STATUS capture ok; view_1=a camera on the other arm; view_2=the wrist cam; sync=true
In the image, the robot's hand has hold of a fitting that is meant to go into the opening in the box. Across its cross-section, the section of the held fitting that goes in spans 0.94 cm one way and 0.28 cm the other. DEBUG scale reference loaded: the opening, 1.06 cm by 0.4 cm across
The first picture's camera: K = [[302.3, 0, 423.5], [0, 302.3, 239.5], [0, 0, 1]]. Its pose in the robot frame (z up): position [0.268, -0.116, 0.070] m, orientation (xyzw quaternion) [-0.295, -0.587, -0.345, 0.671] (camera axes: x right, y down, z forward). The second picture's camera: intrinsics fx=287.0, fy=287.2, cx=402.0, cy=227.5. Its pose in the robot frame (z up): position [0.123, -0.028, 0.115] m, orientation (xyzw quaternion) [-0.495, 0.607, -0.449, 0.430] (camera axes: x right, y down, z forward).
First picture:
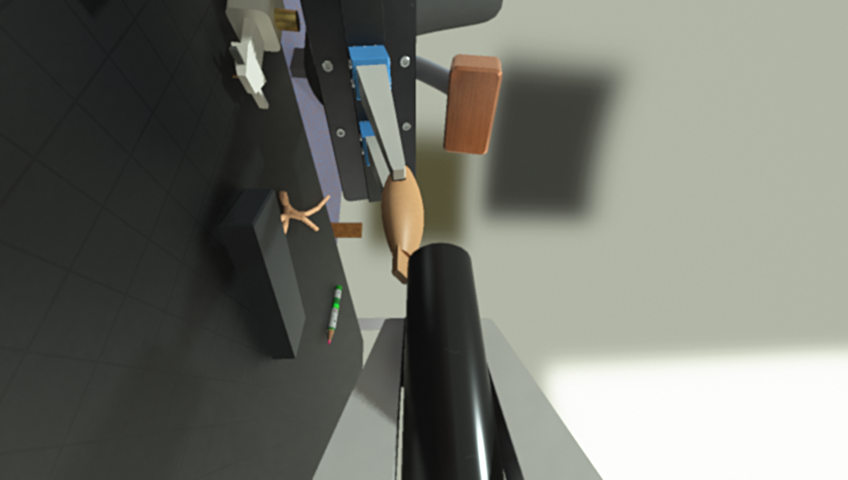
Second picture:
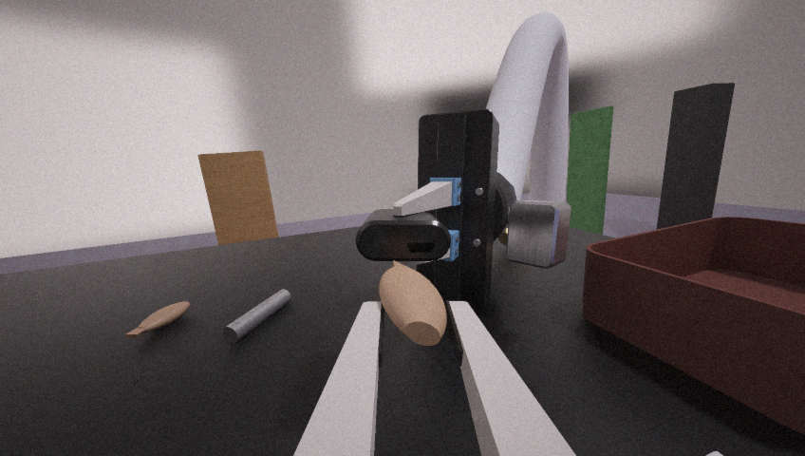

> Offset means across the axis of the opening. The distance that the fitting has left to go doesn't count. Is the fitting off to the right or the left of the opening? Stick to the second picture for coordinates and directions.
It's off to the left.
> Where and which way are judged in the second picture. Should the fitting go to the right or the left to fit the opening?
It should go to the right.
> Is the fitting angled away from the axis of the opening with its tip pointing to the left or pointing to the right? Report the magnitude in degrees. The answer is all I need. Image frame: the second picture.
left, 3°
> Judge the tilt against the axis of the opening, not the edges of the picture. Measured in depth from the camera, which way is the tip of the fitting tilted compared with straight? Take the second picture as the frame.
Toward the camera
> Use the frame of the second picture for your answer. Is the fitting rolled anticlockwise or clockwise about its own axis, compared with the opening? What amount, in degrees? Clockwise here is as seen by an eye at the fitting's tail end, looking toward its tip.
clockwise, 27°
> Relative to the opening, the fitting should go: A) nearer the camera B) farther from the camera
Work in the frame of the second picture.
A
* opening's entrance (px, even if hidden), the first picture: (429, 268)
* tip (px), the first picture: (401, 278)
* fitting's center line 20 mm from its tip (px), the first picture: (402, 225)
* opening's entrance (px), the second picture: (420, 247)
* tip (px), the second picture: (402, 268)
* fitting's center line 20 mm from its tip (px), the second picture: (408, 287)
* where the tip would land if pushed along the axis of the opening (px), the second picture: (402, 266)
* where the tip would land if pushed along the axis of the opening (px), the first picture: (401, 283)
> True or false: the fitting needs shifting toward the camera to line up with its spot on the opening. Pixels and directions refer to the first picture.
True
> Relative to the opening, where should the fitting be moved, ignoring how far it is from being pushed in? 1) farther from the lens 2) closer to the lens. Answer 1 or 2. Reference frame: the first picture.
2
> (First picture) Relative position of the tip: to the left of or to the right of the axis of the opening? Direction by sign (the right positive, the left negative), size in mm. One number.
-8
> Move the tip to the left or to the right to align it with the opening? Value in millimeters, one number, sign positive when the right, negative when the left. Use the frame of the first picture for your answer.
+8
